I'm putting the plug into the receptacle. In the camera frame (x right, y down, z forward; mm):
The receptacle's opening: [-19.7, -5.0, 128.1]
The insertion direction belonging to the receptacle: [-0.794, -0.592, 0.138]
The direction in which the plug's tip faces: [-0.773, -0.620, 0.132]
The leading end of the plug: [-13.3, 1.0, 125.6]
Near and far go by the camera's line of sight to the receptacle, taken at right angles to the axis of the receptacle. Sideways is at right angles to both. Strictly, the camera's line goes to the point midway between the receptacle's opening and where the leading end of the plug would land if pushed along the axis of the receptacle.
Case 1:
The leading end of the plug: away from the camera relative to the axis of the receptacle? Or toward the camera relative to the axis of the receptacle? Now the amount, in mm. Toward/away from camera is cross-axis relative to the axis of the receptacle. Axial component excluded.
1.2 mm toward

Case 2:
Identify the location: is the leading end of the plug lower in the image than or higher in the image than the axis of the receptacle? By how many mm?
1.1 mm lower

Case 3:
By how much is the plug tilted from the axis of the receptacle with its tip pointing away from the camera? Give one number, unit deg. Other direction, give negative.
-0.5

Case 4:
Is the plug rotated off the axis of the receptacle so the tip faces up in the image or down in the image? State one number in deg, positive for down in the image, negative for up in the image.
-2.0
